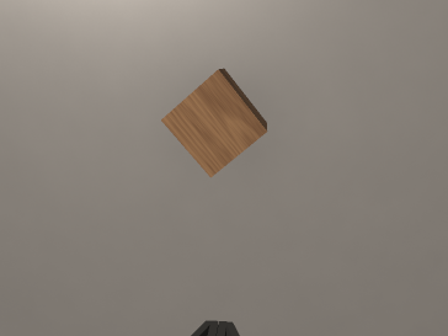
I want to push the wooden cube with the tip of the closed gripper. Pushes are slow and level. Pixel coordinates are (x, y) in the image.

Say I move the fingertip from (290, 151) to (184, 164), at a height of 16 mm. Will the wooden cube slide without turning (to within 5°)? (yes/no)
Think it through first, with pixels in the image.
In the image, it goes mostly left.
The center of mass is at (217, 121).
The push's line passes below the center of mass.
Pushing left, below the center of mass, turns it clockwise.
Answer: no
